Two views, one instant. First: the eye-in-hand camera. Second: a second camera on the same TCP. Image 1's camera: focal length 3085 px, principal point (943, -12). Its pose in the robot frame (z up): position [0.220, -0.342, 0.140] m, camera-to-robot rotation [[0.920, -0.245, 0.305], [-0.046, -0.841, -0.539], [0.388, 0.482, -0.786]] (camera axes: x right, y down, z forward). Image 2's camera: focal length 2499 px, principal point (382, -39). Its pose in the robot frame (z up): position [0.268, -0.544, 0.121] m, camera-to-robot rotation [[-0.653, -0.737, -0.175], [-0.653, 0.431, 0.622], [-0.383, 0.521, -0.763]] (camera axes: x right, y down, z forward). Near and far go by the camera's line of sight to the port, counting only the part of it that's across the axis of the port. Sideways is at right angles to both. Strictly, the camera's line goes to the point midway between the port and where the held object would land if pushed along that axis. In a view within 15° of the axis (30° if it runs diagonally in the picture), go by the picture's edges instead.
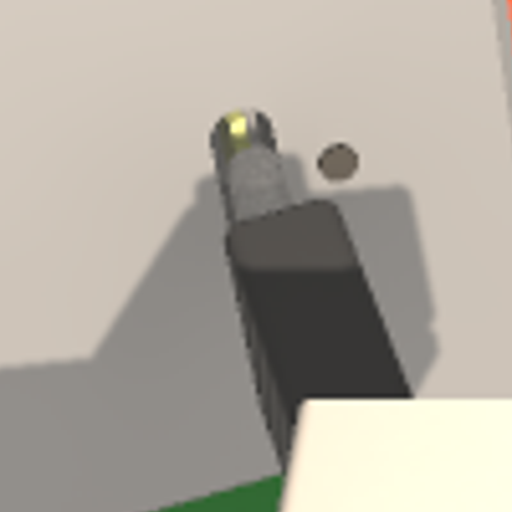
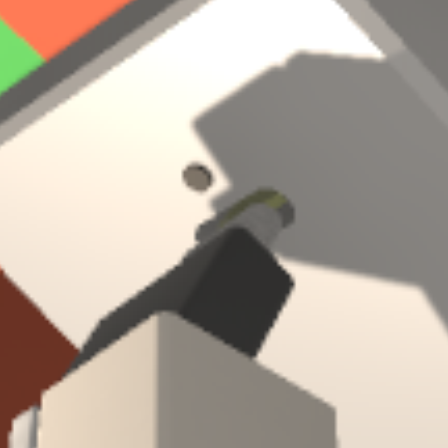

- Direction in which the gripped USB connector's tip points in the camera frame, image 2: [0.26, -0.43, 0.86]
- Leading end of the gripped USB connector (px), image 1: (259, 203)
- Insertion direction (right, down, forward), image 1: [-0.39, -0.48, 0.79]
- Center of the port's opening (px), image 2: (244, 224)
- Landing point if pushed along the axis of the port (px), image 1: (252, 184)
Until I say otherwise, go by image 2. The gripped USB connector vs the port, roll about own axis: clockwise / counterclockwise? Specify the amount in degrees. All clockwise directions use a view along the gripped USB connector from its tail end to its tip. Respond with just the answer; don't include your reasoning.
Counterclockwise, 1.1°
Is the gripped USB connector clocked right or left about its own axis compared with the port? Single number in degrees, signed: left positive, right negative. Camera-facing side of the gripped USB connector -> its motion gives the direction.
+1.1
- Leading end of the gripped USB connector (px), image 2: (233, 240)
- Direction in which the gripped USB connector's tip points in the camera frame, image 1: [-0.40, -0.62, 0.67]
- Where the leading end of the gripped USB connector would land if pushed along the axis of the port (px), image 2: (244, 224)
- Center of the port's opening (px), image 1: (251, 183)
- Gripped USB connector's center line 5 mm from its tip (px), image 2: (207, 283)
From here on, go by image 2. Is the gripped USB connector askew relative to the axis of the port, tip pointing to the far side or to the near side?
Far side
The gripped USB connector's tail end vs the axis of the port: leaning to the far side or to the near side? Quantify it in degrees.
Near side, 10.1°
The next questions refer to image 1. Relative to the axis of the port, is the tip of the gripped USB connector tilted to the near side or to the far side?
Near side
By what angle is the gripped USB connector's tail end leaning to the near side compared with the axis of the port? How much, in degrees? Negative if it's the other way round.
-10.4
